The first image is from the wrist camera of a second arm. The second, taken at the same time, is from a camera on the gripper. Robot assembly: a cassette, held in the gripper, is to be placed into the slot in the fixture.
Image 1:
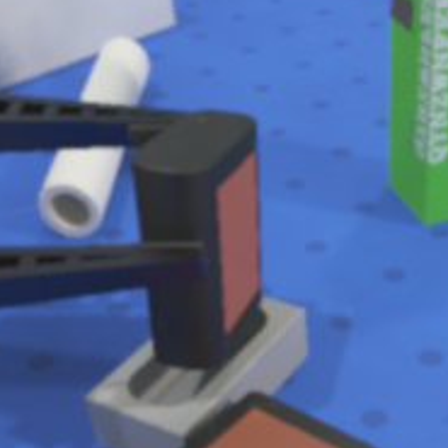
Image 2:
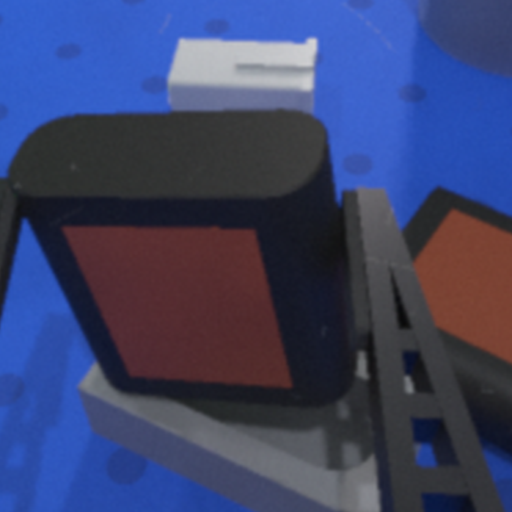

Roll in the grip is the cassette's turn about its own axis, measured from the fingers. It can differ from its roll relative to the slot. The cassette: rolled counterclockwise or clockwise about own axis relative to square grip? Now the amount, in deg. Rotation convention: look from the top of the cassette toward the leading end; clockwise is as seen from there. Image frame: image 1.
clockwise, 11.5°
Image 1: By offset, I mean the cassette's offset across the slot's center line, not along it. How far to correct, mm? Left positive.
3.1 mm
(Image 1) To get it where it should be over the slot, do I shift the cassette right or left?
left
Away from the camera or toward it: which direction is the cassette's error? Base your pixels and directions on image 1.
Away from the camera.
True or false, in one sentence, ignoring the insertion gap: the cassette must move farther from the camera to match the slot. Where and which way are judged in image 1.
False, it must not move farther from the camera.
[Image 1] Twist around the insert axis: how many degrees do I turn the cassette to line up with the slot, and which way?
16.2°, clockwise
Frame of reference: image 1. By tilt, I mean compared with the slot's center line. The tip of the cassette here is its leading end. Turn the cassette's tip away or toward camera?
away
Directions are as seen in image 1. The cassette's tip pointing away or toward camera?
toward
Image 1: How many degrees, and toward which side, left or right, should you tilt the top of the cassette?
5.3 degrees, left
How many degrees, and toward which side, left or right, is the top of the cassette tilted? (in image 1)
5.3 degrees, right
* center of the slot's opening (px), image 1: (200, 349)
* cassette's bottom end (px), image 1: (211, 326)
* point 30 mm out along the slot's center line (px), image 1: (176, 223)
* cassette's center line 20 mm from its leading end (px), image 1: (204, 237)
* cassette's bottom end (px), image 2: (227, 358)
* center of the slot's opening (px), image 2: (256, 383)
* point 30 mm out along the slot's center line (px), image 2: (249, 249)
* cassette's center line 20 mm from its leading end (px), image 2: (197, 265)
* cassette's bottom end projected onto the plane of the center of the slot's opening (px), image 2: (228, 371)
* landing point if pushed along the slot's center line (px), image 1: (213, 338)
